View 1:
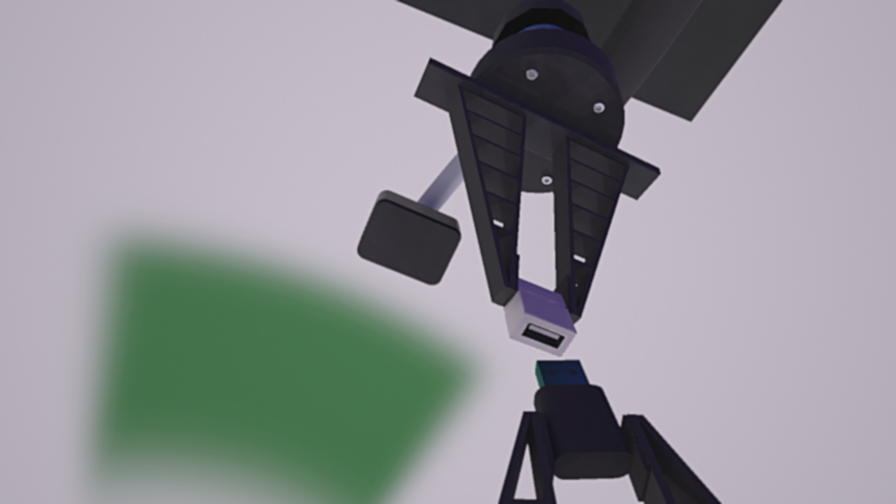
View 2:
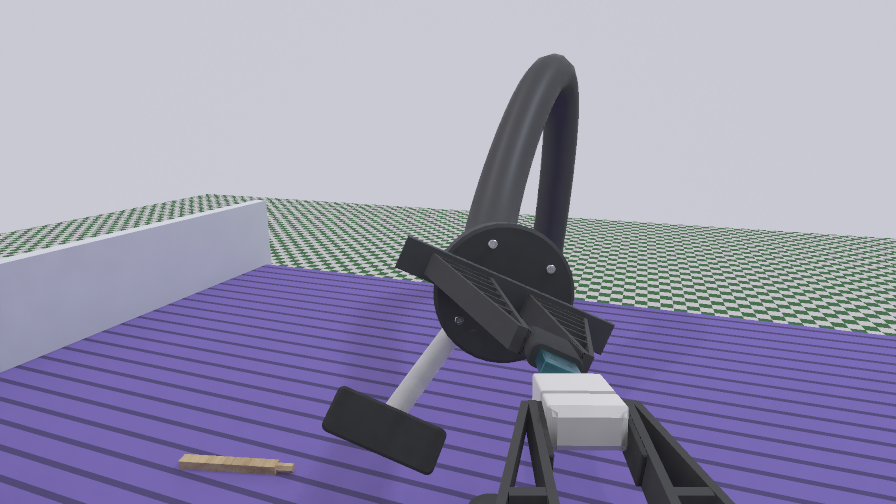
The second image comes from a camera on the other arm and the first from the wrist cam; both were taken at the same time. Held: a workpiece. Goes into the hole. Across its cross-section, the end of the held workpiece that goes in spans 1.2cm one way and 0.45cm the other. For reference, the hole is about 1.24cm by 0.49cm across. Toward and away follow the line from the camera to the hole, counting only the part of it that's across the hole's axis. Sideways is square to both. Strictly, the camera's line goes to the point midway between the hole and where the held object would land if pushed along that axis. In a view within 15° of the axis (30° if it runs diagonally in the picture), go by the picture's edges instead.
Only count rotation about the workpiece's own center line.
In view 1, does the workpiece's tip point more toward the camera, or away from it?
Away
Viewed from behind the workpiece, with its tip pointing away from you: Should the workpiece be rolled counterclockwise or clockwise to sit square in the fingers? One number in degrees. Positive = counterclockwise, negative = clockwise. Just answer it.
0
